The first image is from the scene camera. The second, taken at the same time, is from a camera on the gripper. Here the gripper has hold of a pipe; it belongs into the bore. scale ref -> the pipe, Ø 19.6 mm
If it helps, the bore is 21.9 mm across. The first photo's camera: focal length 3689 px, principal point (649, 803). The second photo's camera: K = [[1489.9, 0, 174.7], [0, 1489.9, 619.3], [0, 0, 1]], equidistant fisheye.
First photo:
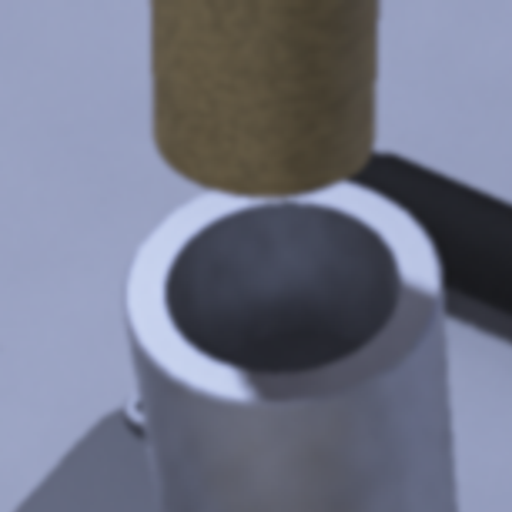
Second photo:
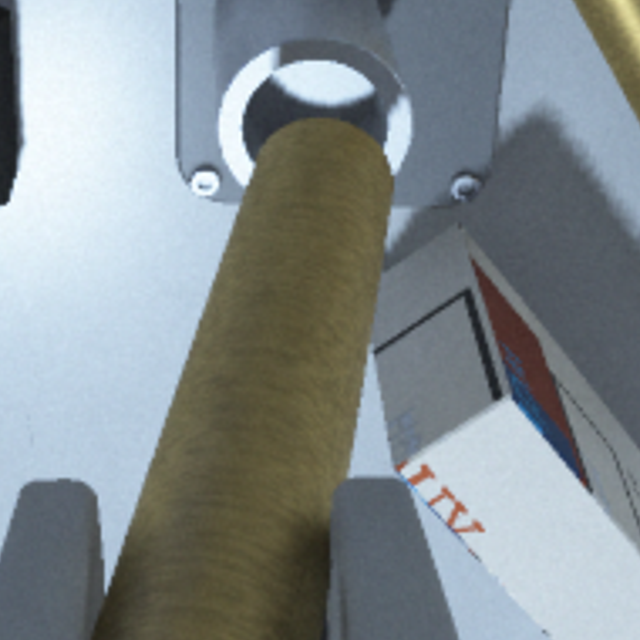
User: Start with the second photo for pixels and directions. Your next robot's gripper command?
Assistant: Tilt the pipe's rear end 9.8° right, pivoting on its tip. Then guide it straight in.
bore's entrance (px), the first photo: (282, 286)
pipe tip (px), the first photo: (264, 133)
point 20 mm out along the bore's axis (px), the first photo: (263, 126)
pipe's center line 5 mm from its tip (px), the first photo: (264, 85)
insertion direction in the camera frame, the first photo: [0.00, 0.59, 0.81]
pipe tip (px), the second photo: (323, 182)
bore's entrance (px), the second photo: (315, 128)
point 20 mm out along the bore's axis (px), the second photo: (324, 184)
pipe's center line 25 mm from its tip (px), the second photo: (302, 267)
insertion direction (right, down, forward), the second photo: [0.02, -0.67, 0.74]
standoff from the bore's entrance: 0.0191 m
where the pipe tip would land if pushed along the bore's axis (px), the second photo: (314, 128)
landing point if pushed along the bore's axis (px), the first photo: (282, 284)
